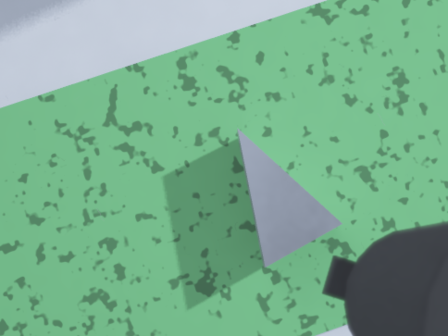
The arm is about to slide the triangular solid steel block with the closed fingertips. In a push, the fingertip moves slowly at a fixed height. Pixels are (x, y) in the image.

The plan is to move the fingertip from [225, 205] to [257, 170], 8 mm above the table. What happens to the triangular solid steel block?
It slides, and turns clockwise by about 35° (seen from above).
